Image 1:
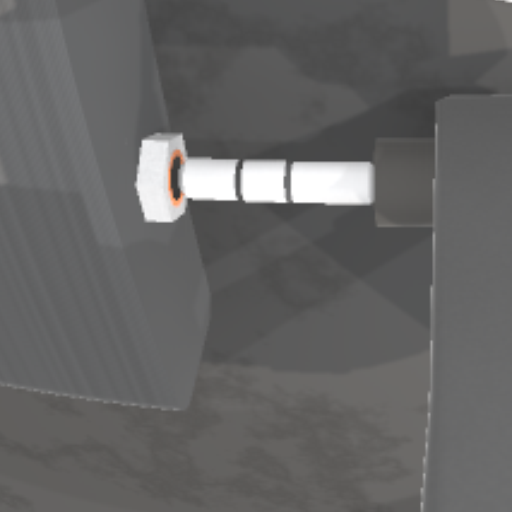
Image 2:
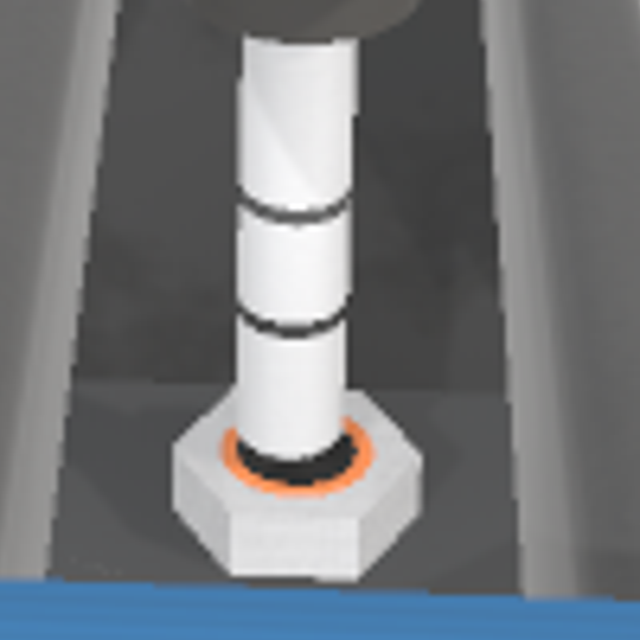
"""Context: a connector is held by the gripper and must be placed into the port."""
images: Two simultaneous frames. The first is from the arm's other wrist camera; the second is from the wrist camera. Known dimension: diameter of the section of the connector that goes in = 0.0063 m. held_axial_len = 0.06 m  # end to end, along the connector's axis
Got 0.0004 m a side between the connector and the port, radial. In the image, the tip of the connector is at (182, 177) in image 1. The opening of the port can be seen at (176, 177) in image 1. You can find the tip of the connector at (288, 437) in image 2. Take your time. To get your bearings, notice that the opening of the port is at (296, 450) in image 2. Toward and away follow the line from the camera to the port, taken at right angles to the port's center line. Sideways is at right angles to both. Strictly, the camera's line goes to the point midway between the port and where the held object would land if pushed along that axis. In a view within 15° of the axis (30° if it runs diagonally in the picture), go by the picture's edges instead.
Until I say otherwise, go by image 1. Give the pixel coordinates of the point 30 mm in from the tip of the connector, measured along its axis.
(377, 183)

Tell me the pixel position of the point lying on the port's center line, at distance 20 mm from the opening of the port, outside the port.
(303, 182)

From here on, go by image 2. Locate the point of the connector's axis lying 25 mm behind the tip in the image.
(298, 64)

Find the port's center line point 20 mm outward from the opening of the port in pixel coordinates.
(305, 156)

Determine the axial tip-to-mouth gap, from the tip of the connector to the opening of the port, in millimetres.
1.2 mm

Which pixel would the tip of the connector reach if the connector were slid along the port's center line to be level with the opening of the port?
(287, 454)

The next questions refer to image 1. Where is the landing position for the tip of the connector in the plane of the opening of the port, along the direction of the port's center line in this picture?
(175, 177)
